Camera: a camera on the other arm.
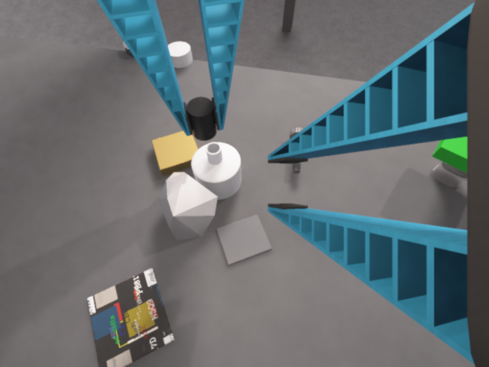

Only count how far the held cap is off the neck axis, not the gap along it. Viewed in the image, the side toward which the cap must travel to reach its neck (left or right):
Right

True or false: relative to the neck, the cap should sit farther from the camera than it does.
False

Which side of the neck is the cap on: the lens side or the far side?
the far side

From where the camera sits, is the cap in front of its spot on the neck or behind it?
behind
